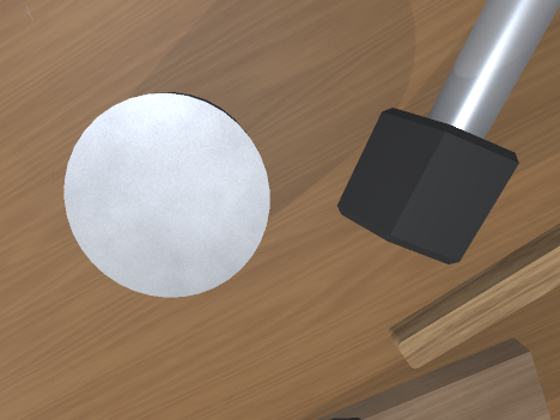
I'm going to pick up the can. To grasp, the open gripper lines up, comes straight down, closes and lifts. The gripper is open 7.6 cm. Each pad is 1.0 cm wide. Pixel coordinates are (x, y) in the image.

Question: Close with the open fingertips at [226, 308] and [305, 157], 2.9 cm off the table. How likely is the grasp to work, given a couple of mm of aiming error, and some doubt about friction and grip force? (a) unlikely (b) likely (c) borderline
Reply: a
